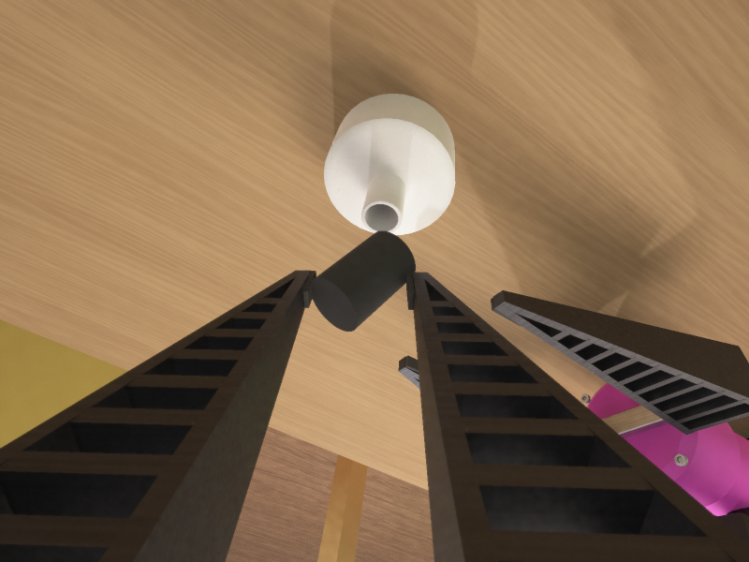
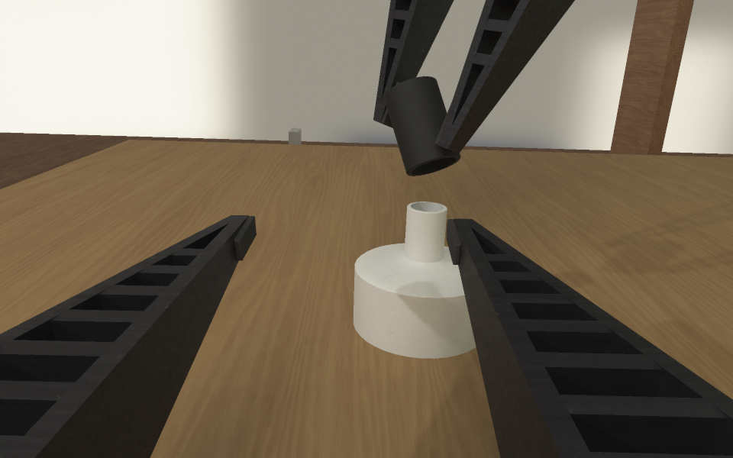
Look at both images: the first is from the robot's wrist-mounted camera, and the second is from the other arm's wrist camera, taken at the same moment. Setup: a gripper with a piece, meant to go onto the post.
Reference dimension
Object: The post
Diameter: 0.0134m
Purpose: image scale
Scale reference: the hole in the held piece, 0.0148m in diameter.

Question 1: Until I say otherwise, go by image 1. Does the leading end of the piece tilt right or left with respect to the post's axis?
right
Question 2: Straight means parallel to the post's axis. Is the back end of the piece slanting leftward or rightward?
It slants leftward.
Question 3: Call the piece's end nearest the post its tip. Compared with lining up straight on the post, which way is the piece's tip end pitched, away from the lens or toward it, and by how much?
Toward the lens, 5°
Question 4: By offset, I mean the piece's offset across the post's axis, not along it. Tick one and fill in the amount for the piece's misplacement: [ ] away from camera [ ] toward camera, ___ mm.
Away from camera, 2.3 mm
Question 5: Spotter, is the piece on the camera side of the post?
No
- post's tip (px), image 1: (381, 218)
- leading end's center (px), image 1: (392, 256)
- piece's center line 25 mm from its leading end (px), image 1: (336, 302)
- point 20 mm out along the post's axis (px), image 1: (373, 258)
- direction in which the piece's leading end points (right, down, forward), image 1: [0.63, -0.54, 0.56]
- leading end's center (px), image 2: (433, 166)
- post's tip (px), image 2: (427, 206)
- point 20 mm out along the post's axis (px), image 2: (431, 147)
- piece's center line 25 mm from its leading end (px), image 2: (411, 93)
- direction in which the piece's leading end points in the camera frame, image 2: [0.27, 0.95, -0.14]
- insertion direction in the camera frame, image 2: [-0.03, 0.95, 0.32]
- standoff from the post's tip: 14.9 mm
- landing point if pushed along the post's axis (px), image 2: (430, 211)
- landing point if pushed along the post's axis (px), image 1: (396, 226)
